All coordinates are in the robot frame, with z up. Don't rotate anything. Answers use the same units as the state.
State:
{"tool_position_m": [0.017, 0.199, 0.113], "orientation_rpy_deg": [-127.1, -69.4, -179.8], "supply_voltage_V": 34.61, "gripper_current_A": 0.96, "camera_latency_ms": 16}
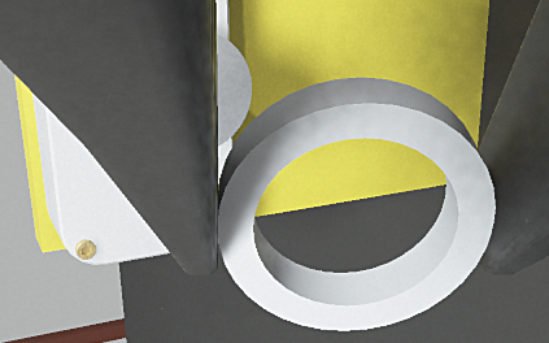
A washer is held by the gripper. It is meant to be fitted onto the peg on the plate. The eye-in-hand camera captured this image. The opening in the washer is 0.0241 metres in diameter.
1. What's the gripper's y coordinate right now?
0.199 m

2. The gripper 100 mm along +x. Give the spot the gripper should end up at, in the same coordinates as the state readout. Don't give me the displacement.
[0.117, 0.199, 0.113]
